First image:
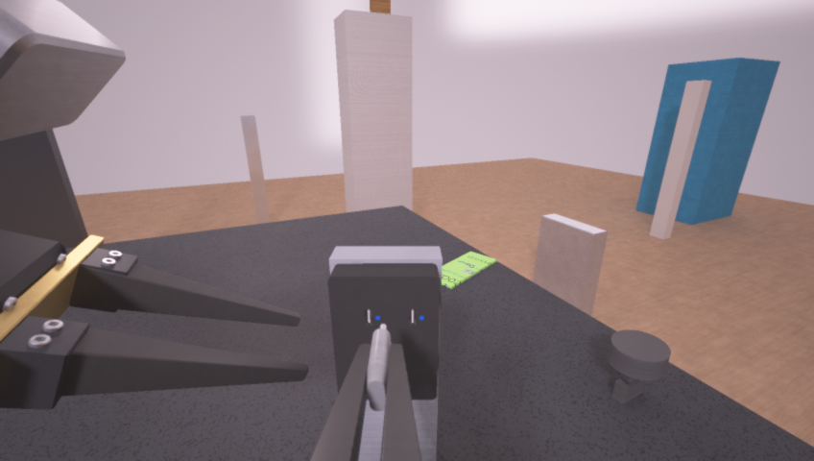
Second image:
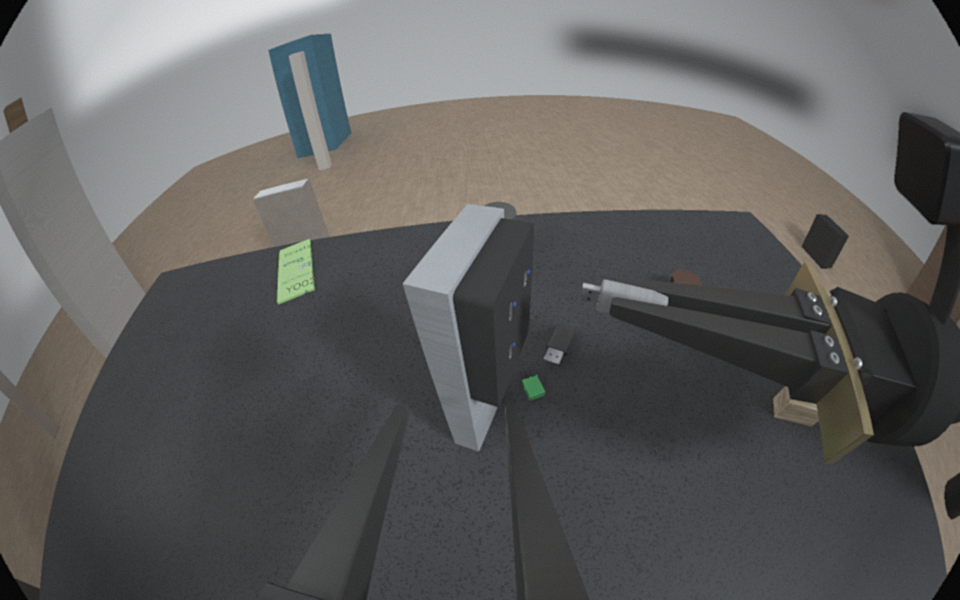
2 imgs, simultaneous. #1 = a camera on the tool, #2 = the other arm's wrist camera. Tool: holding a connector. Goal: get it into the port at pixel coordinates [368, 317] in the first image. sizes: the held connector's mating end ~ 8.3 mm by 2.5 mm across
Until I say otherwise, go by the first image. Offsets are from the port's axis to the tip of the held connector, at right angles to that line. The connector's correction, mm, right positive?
-7.6 mm
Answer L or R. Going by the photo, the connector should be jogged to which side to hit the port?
L
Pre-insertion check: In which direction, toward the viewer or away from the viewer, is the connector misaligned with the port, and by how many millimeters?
Toward the viewer, 11.2 mm
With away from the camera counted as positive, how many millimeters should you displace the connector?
11.2 mm
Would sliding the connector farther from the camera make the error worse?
No
